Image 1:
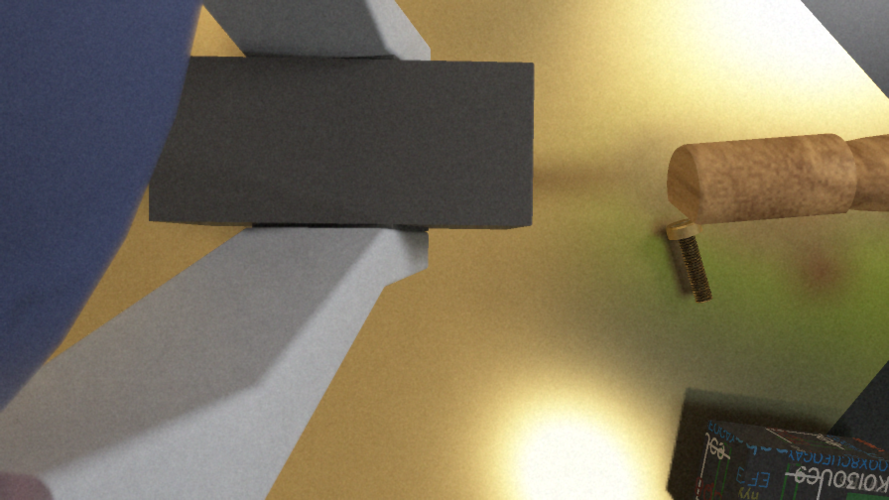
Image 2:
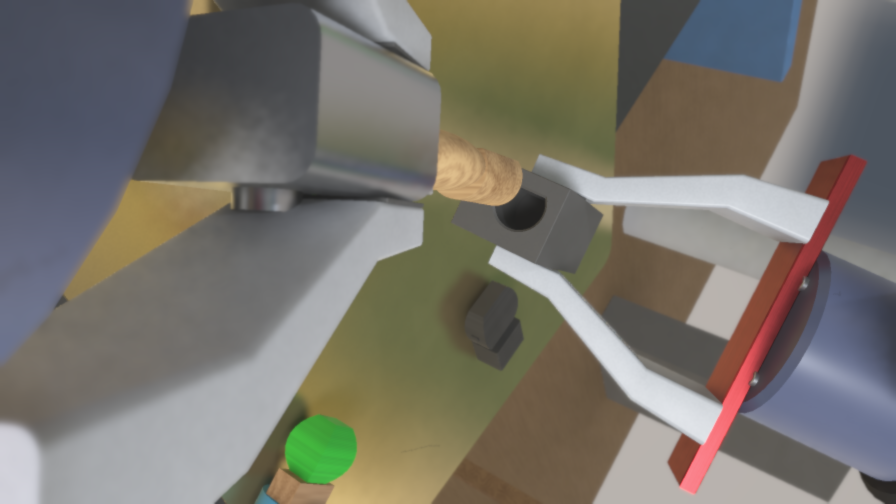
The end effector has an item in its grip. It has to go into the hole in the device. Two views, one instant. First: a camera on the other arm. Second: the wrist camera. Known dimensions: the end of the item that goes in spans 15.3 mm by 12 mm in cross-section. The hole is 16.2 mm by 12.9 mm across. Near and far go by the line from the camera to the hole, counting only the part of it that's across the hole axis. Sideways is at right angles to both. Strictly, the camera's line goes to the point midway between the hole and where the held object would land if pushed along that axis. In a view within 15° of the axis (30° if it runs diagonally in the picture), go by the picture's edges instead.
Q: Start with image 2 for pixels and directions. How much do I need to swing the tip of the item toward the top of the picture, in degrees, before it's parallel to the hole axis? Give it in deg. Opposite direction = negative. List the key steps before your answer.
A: Tip at (496, 177)
50 mm back along its center line: (409, 153)
If it were straight, that would be at (419, 133)
The difference has a component of 22.5 px toward the bottom of the picture
At about 4.92 px/mm, that's 22.5 / 4.92 = 4.6 mm
Its tail end leans asin(4.6 / 50) = 5° that way, so its tip points toward the top of the picture
Final answer: -5
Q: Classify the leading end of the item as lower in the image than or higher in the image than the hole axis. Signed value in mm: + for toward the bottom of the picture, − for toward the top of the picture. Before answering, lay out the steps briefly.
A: Tip at (496, 177), hole at (519, 203)
Gap along the axis ≈ 27.8 mm
Pushed straight in, it lands at (524, 194)
Its miss has a component of 11.2 px toward the top of the picture
Scale that way ≈ 3.27 px/mm
Offset = 11.2 / 3.27 = 3.4 mm
Final answer: -3.4
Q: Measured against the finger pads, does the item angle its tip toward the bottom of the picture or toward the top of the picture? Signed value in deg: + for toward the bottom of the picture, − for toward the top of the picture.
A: 1
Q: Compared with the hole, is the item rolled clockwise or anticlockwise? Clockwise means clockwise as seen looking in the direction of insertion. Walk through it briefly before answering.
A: Across its tip, its midline runs from (495, 198) to (497, 156)
Matched to the hole, that would run from (488, 197) to (504, 158)
So it's rolled about 22° anticlockwise
Final answer: Anticlockwise
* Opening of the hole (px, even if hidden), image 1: (521, 166)
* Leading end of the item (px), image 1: (682, 189)
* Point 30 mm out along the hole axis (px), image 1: (694, 169)
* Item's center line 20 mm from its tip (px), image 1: (795, 180)
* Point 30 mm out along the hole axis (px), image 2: (487, 187)
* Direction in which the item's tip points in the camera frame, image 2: [0.42, 0.00, 0.91]
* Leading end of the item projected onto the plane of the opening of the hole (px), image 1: (521, 186)
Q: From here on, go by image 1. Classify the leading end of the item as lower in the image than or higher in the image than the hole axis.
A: Lower
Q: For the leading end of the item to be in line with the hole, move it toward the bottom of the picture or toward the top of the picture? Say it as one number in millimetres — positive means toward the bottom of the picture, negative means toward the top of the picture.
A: -3.4
